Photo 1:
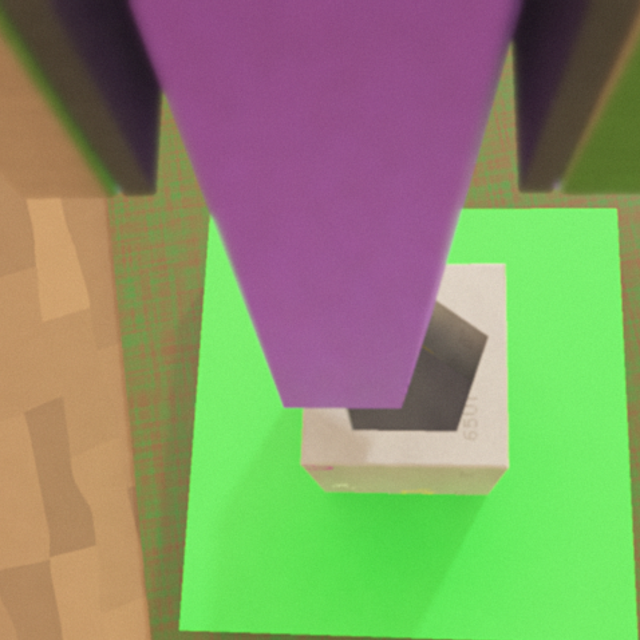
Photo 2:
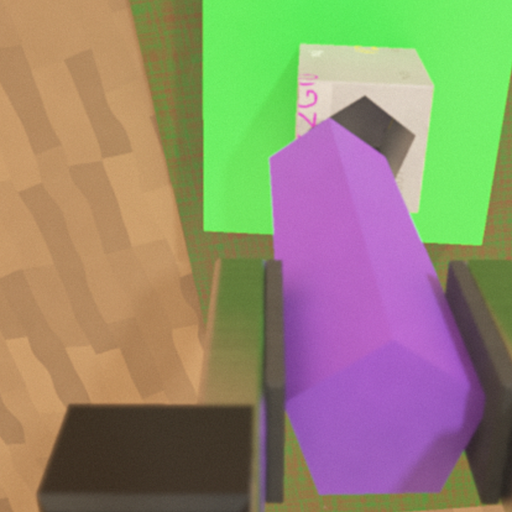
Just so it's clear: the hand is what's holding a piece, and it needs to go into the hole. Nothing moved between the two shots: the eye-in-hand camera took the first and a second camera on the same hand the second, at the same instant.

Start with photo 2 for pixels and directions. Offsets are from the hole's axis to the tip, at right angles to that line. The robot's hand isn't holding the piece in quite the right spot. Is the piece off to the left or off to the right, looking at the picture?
It's off to the left.

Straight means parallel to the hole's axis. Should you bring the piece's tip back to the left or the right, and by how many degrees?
The right, 4°

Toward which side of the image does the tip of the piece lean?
Left

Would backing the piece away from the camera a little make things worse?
No

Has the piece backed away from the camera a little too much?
No
